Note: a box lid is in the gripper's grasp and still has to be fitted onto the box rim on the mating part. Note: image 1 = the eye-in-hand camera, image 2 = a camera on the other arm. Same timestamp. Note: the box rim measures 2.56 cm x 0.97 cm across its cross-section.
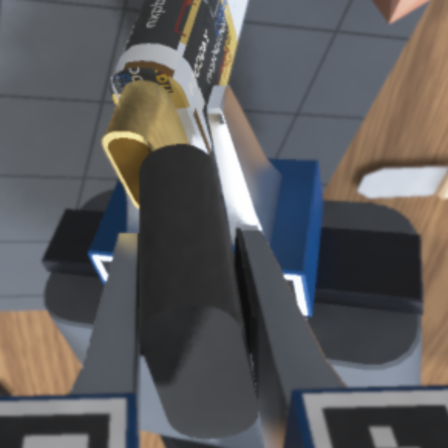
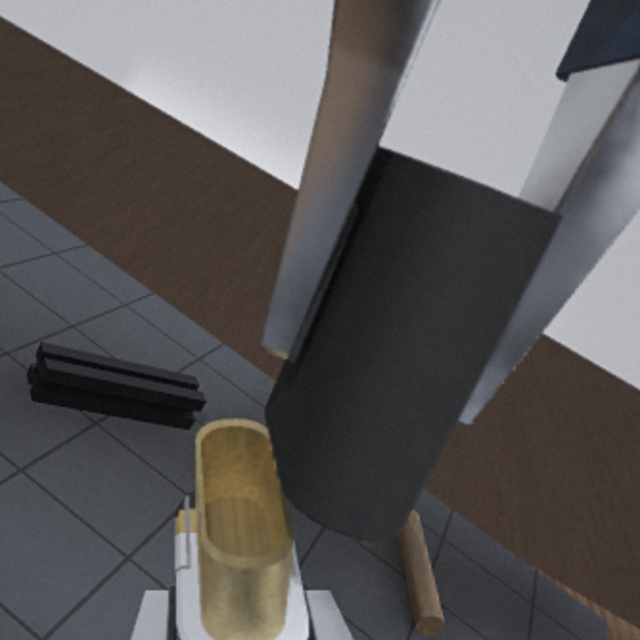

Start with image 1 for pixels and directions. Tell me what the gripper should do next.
Swing the box lid's tail end 12.5° left and 18.1° away from the camera, pivoting on its leading end. Roll it 3.0° counterclockwise, as seen from its tail end. Shift the box lid 9 mm left and 2 mm away from the camera. Then slide it straight on.

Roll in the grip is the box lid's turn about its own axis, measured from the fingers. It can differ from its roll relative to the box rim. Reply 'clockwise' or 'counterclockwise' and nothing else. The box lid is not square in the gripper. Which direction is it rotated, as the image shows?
counterclockwise

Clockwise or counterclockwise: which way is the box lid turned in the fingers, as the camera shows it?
counterclockwise
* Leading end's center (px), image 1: (186, 207)
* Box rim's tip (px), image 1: (143, 177)
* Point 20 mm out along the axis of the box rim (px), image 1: (111, 276)
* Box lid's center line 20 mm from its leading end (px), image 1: (195, 300)
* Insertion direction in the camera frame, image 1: [0.25, -0.70, 0.67]
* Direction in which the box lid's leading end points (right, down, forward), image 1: [-0.01, -0.51, 0.86]
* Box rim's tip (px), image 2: (240, 484)
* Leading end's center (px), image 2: (325, 464)
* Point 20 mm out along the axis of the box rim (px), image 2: (247, 333)
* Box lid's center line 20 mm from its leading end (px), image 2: (401, 297)
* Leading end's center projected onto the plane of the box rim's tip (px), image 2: (321, 496)
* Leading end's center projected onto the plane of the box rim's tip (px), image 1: (192, 186)

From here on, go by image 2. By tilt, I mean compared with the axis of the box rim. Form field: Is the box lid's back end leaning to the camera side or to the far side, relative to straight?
The back end leans 14.1° to the far side.

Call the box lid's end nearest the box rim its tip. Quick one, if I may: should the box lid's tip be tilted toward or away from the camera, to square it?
Away

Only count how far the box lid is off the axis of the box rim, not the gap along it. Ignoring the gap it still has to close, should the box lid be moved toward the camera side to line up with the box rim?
No

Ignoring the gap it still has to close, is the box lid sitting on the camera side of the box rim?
Yes
